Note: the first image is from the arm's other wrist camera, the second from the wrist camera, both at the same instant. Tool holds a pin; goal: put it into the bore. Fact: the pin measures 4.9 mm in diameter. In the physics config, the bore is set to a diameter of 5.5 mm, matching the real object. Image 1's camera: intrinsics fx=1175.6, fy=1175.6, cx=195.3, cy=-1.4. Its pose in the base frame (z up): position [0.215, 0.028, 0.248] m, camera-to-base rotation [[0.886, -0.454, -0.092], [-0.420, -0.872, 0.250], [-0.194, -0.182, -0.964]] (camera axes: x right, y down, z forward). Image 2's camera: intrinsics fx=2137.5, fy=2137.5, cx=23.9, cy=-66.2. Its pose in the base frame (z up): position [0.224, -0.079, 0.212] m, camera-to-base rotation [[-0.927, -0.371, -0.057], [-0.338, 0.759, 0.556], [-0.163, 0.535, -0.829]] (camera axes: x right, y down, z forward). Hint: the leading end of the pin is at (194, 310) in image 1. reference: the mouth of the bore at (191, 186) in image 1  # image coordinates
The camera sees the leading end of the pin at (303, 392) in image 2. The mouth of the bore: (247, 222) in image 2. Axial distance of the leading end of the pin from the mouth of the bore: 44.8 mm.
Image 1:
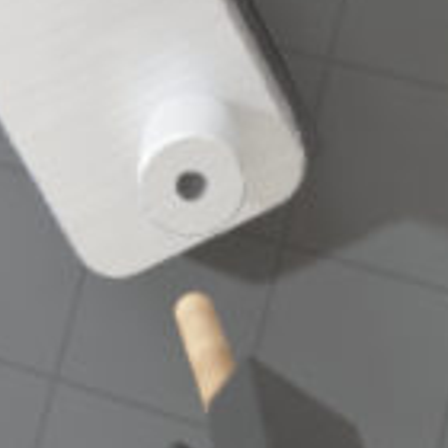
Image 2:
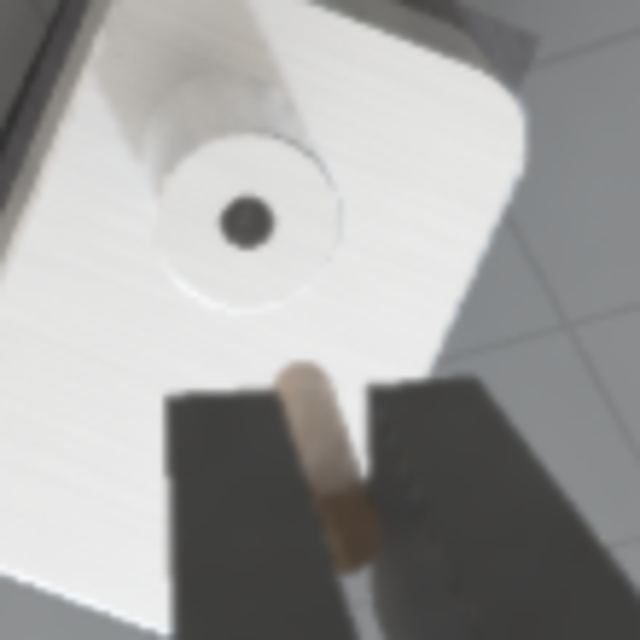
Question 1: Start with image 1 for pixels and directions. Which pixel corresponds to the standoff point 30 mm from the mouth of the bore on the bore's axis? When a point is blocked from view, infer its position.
(190, 260)
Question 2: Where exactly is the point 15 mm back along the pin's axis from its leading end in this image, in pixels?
(217, 374)
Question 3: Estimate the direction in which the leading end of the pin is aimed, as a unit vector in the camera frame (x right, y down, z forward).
[-0.18, -0.25, 0.95]
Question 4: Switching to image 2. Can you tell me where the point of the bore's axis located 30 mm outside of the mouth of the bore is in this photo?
(282, 331)
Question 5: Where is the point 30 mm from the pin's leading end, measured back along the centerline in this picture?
(328, 490)
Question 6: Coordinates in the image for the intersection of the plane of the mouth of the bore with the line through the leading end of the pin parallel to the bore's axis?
(246, 216)
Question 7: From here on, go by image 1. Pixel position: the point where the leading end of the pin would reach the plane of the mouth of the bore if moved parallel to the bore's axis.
(194, 188)
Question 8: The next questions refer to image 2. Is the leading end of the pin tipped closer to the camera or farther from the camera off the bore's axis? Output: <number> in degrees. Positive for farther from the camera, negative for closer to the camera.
11
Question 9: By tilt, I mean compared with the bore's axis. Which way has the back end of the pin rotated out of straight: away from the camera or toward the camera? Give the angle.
Toward the camera, 11°
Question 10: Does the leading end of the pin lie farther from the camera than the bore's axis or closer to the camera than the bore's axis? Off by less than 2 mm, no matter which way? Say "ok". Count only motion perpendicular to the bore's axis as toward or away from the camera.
ok
